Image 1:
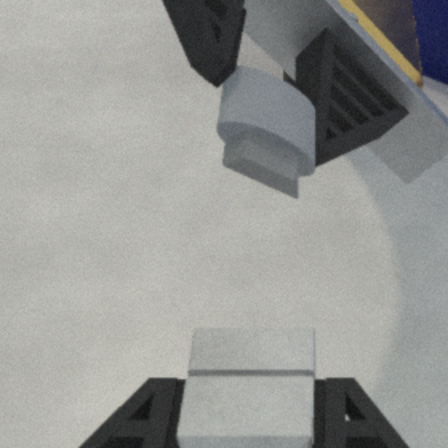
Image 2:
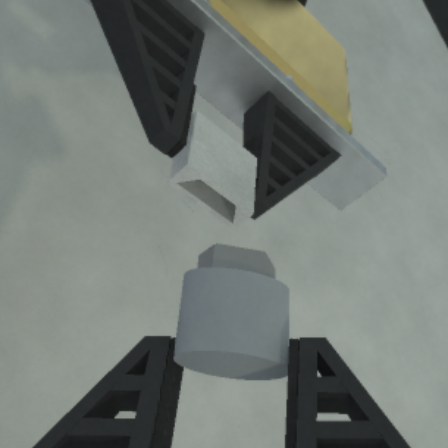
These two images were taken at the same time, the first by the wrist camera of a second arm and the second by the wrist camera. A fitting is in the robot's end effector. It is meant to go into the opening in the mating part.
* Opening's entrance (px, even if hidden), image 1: (256, 342)
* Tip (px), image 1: (265, 176)
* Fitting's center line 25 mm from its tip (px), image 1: (270, 103)
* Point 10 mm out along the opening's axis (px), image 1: (260, 302)
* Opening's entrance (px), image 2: (211, 198)
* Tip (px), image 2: (239, 253)
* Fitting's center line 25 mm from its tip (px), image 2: (233, 349)
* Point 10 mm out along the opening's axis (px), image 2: (208, 225)
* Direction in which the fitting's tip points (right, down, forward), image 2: [-0.02, -0.78, 0.62]
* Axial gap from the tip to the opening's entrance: 30.1 mm
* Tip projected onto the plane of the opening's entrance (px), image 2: (246, 164)
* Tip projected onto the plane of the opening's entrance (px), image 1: (253, 289)
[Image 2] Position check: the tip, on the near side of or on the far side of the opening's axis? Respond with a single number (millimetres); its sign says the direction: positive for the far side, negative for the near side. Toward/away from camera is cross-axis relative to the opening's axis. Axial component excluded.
-11.5
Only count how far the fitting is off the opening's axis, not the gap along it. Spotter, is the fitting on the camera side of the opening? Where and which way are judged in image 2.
Yes
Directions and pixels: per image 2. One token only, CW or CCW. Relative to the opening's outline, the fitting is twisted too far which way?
CCW
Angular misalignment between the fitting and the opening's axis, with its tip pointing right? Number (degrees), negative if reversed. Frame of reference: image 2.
-1
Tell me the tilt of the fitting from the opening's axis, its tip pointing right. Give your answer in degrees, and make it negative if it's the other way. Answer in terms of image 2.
-1
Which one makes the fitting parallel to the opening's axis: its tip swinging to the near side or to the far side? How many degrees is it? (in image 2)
Far side, 1 degree
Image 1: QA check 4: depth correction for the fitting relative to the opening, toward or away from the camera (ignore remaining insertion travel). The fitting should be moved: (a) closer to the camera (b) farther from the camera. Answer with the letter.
b
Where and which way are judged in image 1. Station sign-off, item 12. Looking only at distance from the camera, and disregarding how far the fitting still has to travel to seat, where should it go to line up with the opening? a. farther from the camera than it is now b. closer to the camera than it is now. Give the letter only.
a
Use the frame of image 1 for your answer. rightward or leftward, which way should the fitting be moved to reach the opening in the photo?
rightward
